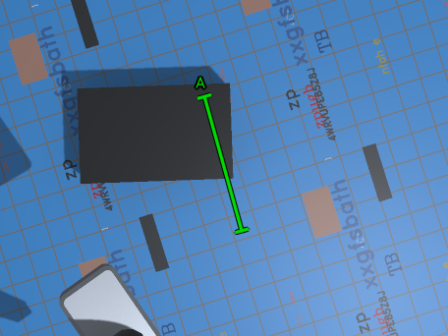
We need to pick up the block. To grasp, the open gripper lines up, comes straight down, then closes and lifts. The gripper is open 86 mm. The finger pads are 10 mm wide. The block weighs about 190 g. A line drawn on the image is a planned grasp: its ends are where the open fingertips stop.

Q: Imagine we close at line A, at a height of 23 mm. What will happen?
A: A finger hits the block on the way in.
